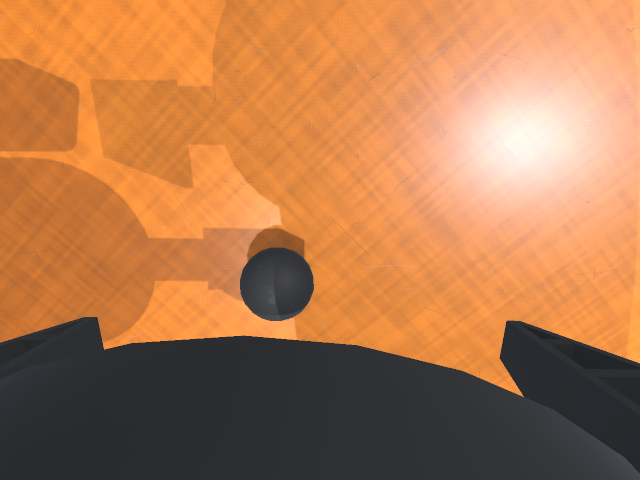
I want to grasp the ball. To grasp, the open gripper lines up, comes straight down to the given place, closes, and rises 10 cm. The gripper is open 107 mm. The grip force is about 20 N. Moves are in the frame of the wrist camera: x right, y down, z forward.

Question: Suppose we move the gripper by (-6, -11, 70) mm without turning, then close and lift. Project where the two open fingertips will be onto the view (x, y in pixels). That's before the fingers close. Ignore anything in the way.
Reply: (182, 270) and (410, 272)

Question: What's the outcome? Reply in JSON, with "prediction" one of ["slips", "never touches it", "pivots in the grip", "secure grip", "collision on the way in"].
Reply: {"prediction": "secure grip"}

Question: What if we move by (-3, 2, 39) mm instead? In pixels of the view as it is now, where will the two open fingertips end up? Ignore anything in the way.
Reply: (159, 311) and (440, 314)

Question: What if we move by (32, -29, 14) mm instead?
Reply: (234, 229) and (583, 232)

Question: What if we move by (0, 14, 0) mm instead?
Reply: (101, 390) and (502, 393)

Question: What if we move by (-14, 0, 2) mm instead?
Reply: (53, 334) and (448, 338)

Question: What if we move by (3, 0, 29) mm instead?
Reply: (162, 313) and (469, 316)

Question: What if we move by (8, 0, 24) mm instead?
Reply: (169, 316) and (488, 319)
